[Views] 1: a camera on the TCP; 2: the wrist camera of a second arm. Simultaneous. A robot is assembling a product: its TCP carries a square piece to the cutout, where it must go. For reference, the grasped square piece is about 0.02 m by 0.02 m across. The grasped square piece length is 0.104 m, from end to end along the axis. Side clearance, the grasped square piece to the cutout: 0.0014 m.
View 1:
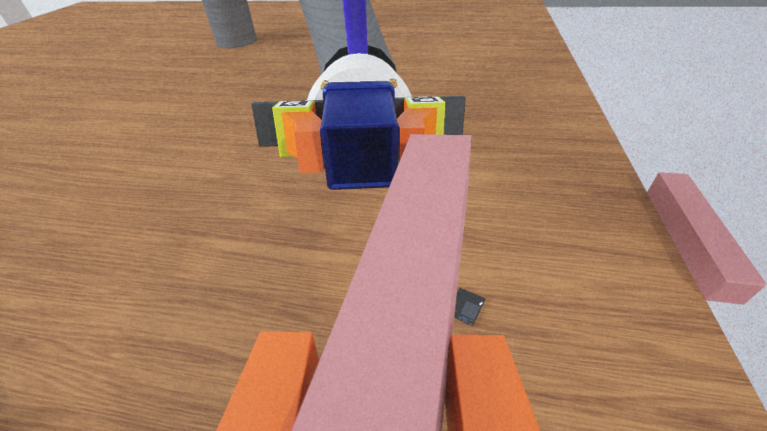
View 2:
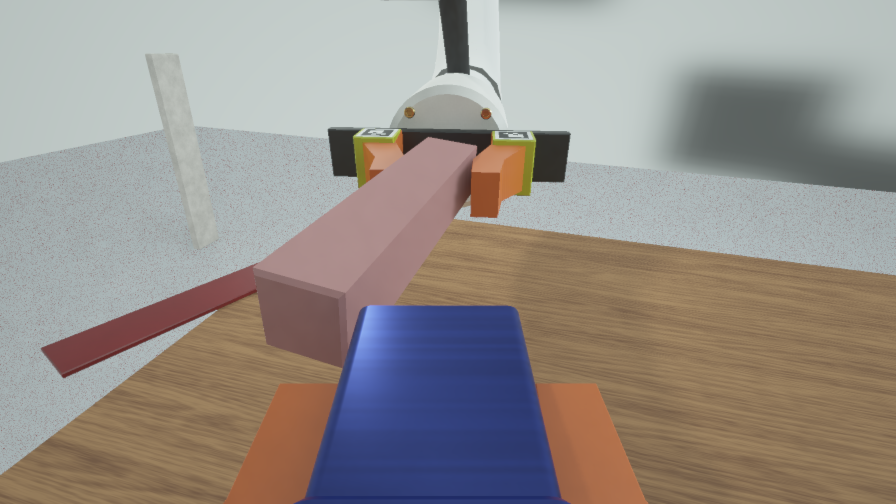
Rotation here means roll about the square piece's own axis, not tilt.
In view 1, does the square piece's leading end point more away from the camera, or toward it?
away
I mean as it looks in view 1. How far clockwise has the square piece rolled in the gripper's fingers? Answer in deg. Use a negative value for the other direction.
-5
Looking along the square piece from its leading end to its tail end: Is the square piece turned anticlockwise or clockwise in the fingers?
clockwise
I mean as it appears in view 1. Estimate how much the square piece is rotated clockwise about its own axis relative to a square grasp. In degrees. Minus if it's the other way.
-5
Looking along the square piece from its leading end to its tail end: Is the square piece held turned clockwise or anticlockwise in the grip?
clockwise
